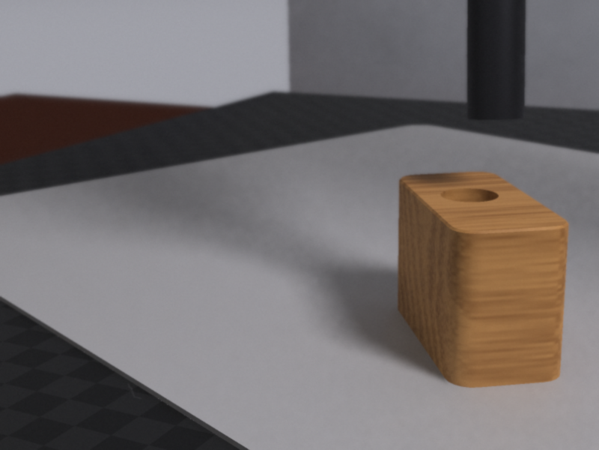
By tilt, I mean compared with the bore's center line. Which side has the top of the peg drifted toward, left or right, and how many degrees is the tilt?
Left, 2°
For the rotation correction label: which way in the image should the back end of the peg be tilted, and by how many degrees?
Right, 2°
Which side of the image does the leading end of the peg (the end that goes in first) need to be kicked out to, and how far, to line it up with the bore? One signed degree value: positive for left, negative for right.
2°
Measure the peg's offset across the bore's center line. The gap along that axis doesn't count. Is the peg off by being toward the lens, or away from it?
Away from the lens, 5 mm.
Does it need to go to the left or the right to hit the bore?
left
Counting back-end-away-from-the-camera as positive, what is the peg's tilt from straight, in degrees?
6 degrees
